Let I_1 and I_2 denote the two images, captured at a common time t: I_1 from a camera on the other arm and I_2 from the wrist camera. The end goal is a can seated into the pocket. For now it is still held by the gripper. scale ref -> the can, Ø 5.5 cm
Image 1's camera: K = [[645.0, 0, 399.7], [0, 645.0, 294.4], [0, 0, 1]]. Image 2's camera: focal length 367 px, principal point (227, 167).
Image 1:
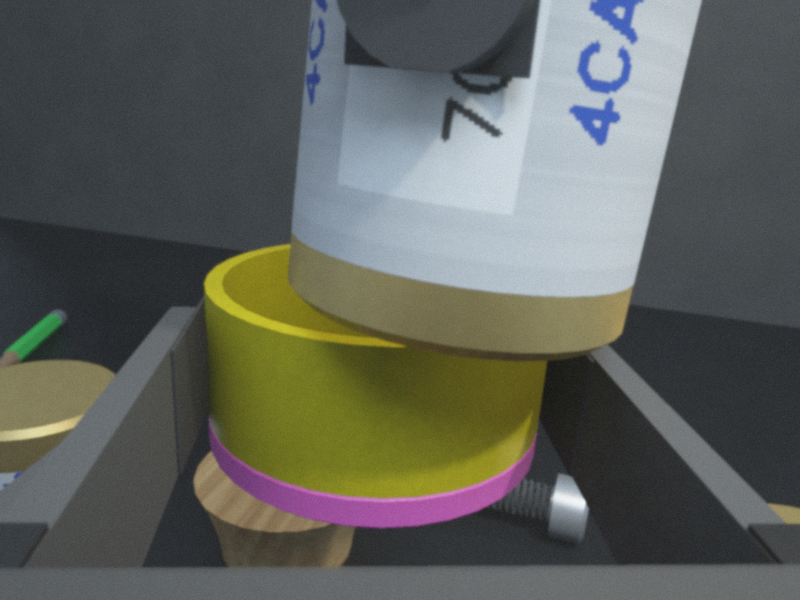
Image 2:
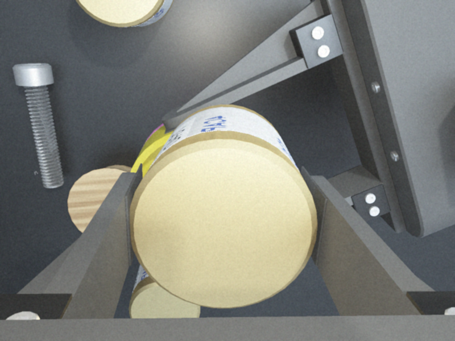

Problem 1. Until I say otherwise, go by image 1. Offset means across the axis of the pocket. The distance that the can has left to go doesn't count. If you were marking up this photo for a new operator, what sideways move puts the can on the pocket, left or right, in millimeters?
Left, 12.8 mm
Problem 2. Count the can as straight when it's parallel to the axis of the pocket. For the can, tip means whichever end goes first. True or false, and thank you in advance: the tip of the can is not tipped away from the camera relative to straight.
True
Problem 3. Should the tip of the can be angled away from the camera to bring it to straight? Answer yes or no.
yes
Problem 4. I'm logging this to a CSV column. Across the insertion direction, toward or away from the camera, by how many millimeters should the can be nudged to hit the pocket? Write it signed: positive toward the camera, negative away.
-17.5
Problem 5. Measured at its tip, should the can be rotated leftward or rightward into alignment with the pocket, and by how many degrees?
Rightward, 4°
